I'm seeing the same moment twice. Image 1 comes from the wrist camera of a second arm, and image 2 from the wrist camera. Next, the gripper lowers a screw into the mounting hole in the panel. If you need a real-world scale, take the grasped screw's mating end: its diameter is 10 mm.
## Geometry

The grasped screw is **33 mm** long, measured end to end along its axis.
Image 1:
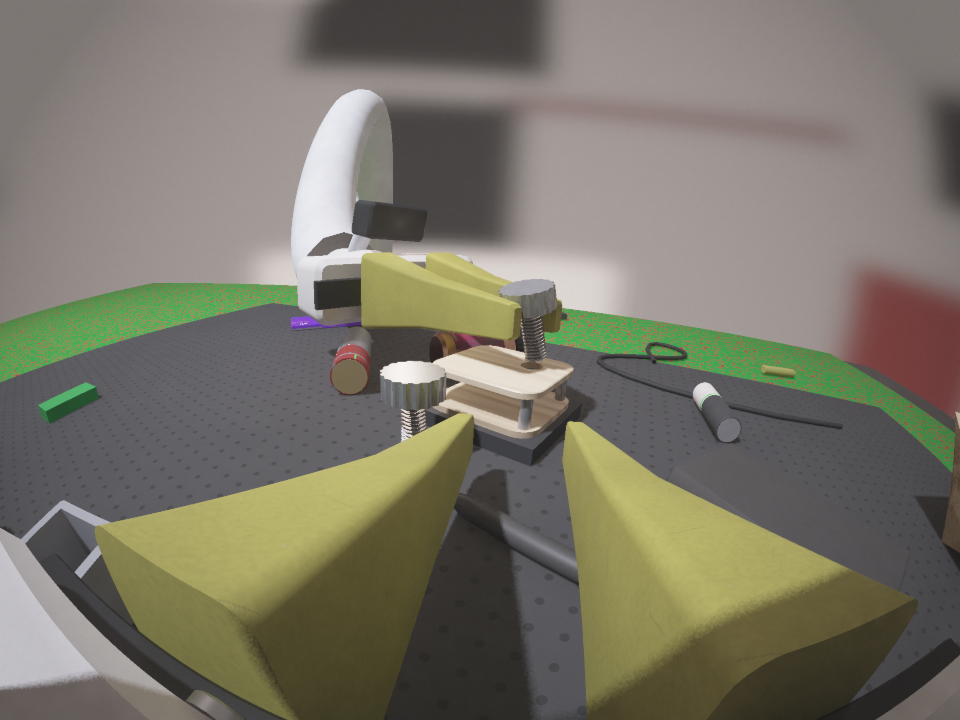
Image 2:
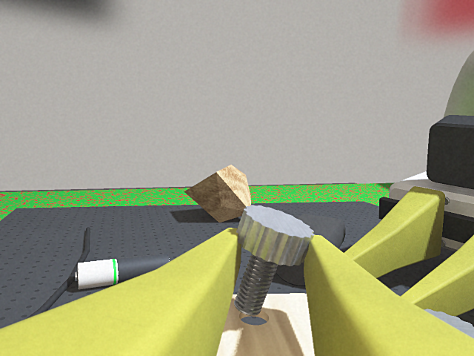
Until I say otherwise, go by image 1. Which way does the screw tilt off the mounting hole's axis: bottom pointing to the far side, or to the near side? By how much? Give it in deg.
Far side, 11°
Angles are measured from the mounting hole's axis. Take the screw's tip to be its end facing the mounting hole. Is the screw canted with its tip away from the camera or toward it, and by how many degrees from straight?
Tip away from the camera, 11°
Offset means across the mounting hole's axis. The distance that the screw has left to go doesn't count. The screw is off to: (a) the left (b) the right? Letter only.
b
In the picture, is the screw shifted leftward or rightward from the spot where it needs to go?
It's shifted rightward.
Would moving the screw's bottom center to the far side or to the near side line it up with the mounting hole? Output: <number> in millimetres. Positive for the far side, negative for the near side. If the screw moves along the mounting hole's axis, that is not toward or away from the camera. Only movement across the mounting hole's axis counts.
-2
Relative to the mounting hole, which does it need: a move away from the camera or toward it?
toward
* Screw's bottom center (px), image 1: (536,357)
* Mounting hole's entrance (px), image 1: (532,365)
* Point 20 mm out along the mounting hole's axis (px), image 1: (536,322)
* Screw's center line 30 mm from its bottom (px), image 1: (527,294)
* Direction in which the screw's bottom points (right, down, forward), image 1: [0.18, 0.88, 0.44]
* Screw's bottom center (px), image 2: (246,307)
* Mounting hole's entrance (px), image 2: (254,316)
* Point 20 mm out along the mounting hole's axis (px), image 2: (257,261)
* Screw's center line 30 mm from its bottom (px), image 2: (275,229)
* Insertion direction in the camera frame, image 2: [-0.05, 0.99, 0.15]
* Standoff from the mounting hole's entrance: 3 mm
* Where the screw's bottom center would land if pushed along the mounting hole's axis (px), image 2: (246,316)
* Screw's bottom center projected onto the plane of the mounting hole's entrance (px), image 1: (535,364)
